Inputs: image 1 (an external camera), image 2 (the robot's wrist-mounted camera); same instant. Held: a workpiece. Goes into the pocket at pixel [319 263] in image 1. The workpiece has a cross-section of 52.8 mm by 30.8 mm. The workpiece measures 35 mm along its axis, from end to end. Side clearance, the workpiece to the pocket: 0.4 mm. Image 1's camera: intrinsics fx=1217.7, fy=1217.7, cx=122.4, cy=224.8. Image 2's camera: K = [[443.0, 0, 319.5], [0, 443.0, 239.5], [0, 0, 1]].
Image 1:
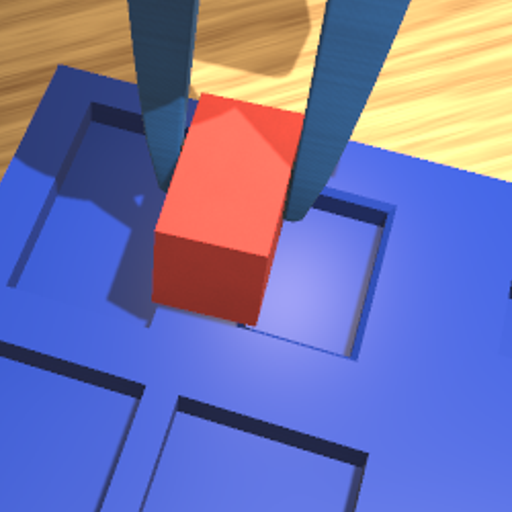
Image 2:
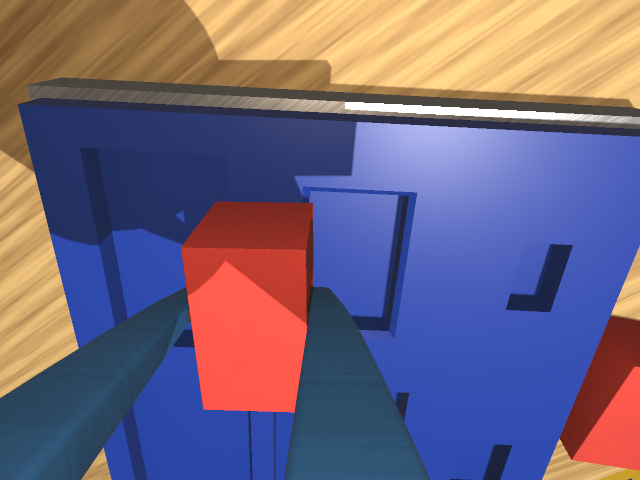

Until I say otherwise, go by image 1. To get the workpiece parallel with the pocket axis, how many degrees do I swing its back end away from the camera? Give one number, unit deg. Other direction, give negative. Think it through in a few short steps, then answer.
If it were straight, the workpiece would be seen about 34° from end-on
It's seen about 37° from end-on
Its back end leans 37 - 34 = 3° away from the camera, so its leading end points towards the camera
Answer: -3
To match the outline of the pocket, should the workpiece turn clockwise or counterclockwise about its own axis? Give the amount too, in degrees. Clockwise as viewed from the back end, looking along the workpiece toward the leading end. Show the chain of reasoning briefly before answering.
Across its leading end, its midline runs from (174, 232) to (274, 255)
Matched to the pocket, that would run from (175, 230) to (274, 257)
So it's rolled about 3° counterclockwise
Answer: 3 degrees clockwise
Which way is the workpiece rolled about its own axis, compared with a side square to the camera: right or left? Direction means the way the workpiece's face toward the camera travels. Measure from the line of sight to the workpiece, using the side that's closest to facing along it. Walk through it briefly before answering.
Across its leading end, its midline runs from (174, 232) to (274, 255)
Square to the camera, that would run from (173, 237) to (275, 249)
So it's rolled about 8° left
Answer: left
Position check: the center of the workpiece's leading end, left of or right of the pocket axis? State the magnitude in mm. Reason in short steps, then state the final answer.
Leading end at (224, 243), pocket at (319, 263)
Gap along the axis ≈ 1.5 mm
Pushed straight in, it lands at (223, 246)
Its miss has a component of 96.8 px left
Scale that way ≈ 3.36 px/mm
Offset = 96.8 / 3.36 = 28.8 mm
Answer: 28.8 mm left
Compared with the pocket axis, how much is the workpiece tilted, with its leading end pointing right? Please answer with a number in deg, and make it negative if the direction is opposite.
1
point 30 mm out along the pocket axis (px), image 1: (334, 205)
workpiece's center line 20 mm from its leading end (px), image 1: (229, 202)
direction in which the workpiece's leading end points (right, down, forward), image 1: [0.00, 0.60, 0.80]
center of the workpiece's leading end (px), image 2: (268, 275)
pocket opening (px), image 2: (352, 269)
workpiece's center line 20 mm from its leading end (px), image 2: (258, 307)
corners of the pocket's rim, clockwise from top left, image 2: (309, 192), (410, 198), (389, 334), (303, 330)
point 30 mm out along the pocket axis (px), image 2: (357, 323)
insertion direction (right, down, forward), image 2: [0.02, -0.45, 0.89]
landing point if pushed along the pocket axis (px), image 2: (268, 273)
